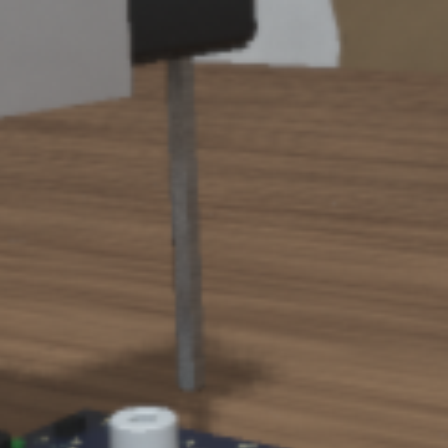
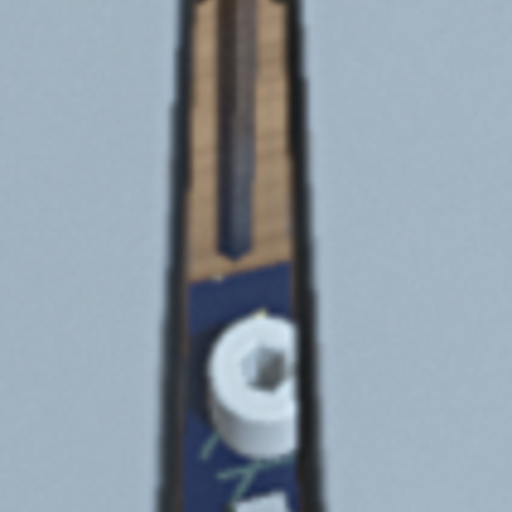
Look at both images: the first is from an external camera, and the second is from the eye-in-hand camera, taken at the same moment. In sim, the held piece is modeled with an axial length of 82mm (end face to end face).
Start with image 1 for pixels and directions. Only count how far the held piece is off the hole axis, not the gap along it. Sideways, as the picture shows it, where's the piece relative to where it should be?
Too far right
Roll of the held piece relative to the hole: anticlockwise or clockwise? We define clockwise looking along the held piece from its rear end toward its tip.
clockwise
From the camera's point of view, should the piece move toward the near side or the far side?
Toward the near side.
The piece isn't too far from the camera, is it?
Yes, it is.
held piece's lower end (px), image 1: [191, 387]
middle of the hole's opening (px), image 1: [142, 416]
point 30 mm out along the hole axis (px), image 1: [132, 220]
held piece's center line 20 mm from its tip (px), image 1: [187, 261]
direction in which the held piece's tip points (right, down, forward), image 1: [0.04, 0.99, 0.13]
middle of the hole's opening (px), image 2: [263, 365]
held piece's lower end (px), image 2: [233, 244]
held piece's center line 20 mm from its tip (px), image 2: [235, 111]
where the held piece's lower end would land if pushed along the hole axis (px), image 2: [233, 251]
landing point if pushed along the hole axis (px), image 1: [192, 394]
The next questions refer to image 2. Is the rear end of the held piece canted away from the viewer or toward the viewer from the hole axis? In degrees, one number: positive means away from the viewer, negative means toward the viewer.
0.1
